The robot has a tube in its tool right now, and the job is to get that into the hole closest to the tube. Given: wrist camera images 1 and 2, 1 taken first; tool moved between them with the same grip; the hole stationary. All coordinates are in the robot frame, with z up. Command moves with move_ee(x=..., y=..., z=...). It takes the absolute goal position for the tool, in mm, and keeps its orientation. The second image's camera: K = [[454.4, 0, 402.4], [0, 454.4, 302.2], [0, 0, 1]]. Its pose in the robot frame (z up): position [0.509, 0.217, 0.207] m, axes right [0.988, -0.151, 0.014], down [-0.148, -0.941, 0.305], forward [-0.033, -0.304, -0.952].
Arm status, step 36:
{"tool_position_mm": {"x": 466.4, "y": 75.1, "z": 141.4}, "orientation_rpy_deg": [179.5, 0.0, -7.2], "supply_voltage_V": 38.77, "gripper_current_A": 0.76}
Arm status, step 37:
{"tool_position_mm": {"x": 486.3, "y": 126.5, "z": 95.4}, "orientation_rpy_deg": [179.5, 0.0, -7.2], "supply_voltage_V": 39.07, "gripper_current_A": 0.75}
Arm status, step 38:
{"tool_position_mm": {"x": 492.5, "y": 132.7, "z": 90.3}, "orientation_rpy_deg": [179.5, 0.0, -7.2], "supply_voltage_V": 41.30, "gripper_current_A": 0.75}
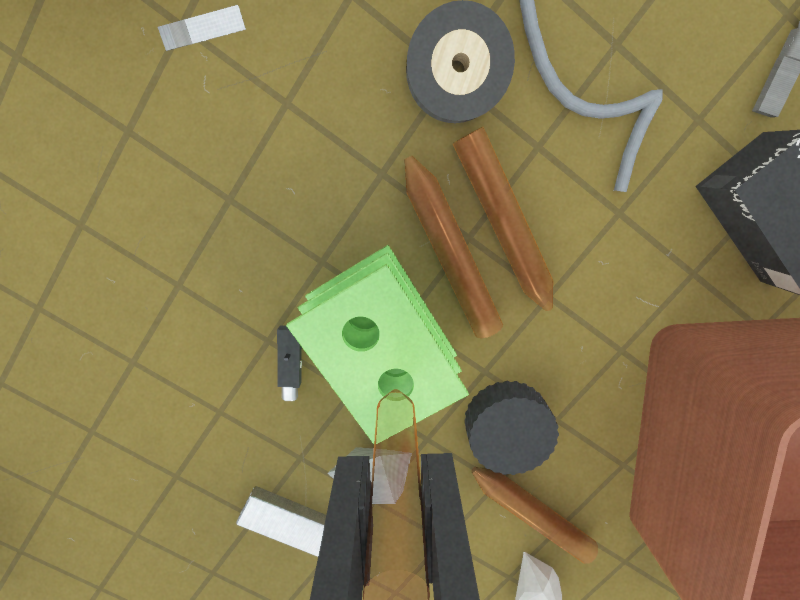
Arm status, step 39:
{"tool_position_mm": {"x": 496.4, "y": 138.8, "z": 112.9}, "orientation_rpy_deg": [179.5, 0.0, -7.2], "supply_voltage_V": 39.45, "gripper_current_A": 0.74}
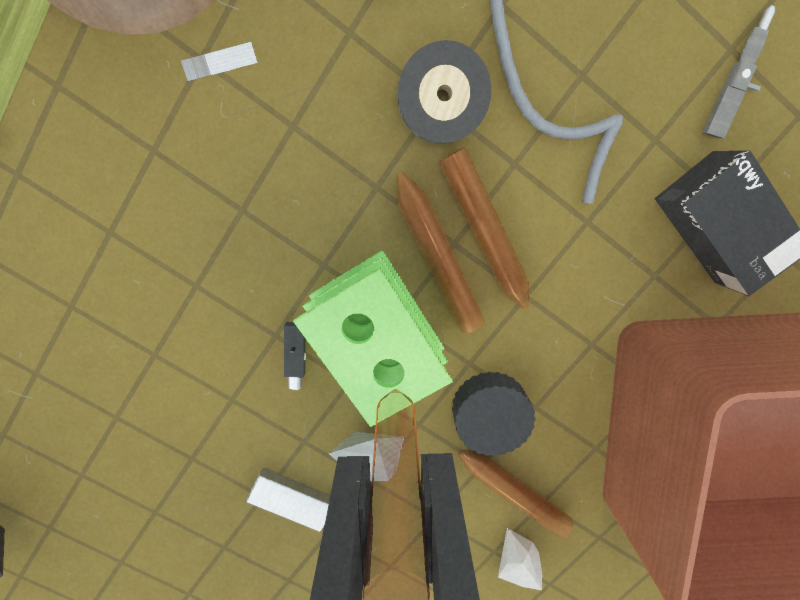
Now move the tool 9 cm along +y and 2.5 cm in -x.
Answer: move_ee(x=471.4, y=228.8, z=112.9)
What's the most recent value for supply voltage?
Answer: 39.45 V
